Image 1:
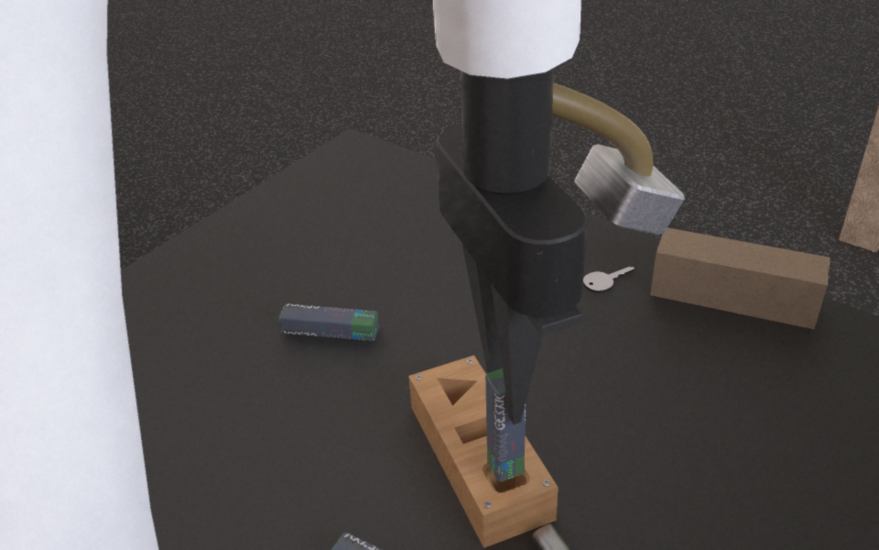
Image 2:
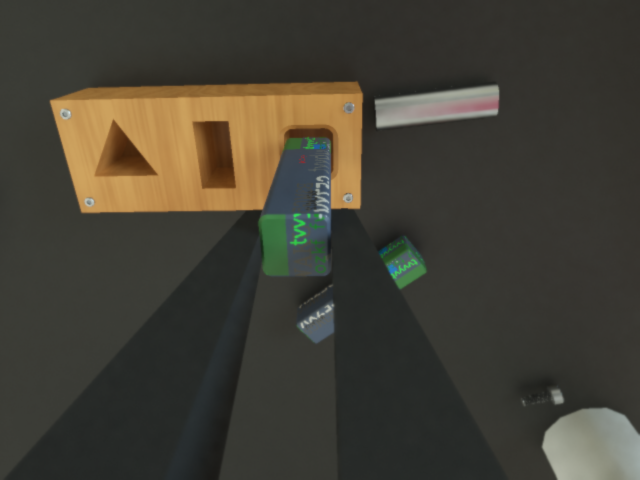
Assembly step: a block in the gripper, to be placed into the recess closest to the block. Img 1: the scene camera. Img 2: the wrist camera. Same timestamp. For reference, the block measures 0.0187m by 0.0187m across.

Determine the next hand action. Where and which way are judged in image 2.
It's lined up and straight, so slide it straight in.
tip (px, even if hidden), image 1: (505, 467)
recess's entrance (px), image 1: (505, 473)
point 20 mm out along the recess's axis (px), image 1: (506, 453)
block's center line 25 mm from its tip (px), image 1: (505, 440)
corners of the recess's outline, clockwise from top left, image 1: (483, 467), (513, 456), (528, 480), (497, 492)
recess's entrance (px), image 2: (308, 154)
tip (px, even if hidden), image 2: (308, 159)
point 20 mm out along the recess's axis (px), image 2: (307, 169)
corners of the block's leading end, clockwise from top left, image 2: (287, 139), (328, 138), (329, 177), (289, 178)
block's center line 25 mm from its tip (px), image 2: (305, 179)
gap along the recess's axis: 0.0063 m
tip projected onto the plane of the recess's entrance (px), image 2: (309, 154)
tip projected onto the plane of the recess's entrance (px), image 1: (505, 474)
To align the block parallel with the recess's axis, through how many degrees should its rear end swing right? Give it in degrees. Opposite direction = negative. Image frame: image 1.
0
